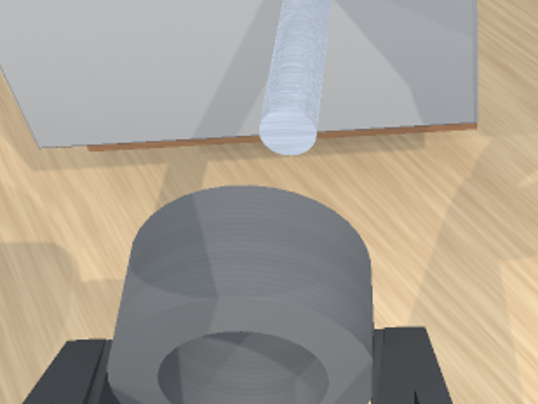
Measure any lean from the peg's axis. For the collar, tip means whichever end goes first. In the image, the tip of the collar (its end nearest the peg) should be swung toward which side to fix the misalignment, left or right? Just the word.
right
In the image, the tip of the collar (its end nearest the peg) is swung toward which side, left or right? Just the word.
left
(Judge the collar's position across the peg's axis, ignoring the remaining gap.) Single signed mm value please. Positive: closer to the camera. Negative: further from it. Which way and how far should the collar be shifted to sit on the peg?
-4.5
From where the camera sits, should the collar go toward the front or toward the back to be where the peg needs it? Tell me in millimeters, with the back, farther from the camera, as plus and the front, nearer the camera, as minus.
+4.5 mm
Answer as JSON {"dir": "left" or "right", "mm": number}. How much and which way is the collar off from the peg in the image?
{"dir": "left", "mm": 1.2}
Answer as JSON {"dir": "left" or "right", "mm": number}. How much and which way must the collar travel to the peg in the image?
{"dir": "right", "mm": 1.2}
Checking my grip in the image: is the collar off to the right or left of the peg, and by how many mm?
Left, 1.2 mm
